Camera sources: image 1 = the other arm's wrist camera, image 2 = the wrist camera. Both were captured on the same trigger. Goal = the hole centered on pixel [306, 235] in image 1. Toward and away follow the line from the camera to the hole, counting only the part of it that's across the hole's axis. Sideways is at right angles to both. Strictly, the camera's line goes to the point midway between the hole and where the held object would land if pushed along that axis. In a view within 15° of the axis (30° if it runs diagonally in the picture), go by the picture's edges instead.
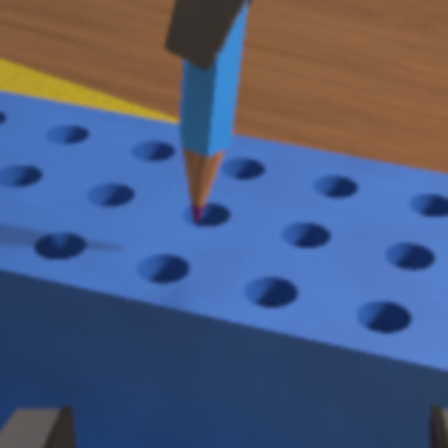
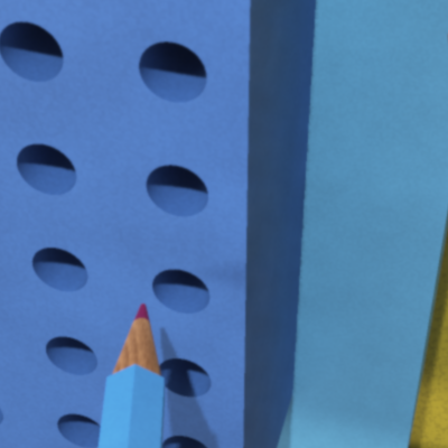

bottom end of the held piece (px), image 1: (196, 220)
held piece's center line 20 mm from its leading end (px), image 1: (202, 149)
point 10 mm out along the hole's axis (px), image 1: (308, 194)
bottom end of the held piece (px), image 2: (143, 306)
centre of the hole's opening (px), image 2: (46, 169)
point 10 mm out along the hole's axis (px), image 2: (24, 206)
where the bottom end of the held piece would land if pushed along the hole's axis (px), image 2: (161, 264)
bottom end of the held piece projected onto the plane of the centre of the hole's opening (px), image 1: (196, 265)

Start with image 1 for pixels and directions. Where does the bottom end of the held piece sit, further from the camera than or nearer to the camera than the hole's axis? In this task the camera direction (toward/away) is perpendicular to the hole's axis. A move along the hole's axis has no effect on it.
nearer

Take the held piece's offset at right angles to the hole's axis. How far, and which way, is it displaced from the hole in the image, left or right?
22.9 mm left

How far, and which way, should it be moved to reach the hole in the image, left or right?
22.9 mm right

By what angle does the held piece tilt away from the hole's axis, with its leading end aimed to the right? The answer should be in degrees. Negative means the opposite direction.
-5

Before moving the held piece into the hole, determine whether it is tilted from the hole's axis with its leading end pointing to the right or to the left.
left

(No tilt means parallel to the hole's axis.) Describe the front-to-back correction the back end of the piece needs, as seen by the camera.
Leaning away from the camera

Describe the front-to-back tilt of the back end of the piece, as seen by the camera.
Leaning toward the camera
